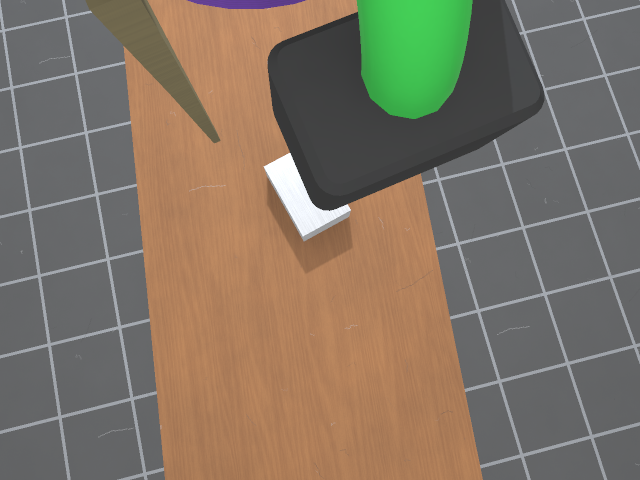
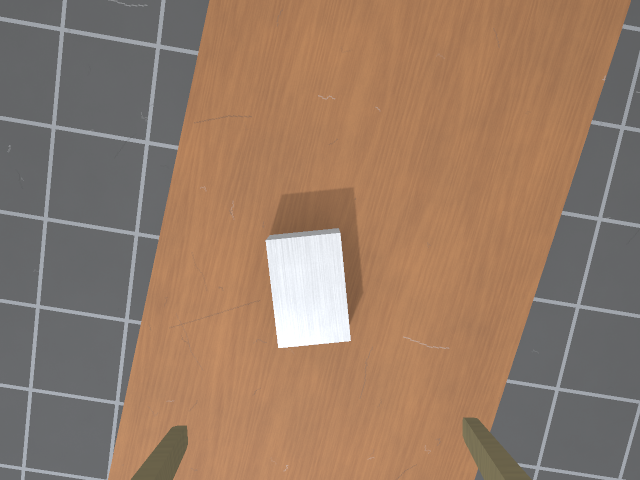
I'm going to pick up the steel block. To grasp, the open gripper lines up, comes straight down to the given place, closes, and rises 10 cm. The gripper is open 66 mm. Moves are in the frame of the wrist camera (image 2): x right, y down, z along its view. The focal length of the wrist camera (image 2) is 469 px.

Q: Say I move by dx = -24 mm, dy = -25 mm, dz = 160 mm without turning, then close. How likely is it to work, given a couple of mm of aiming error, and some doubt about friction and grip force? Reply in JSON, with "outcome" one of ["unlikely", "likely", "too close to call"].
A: {"outcome": "unlikely"}

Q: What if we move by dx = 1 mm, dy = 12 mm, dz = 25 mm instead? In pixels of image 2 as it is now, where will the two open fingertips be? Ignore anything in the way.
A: (214, 439) and (439, 433)

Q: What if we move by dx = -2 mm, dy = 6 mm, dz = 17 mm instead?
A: (196, 428) and (435, 421)

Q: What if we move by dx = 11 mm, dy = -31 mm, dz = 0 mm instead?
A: (233, 302) and (508, 295)

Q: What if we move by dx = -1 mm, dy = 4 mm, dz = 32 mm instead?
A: (212, 402) and (426, 396)

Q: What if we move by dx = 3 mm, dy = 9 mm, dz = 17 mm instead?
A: (216, 442) and (455, 436)

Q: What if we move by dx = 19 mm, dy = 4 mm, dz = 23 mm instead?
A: (277, 415) and (505, 409)

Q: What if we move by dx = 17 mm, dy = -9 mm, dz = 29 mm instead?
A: (270, 362) and (488, 356)
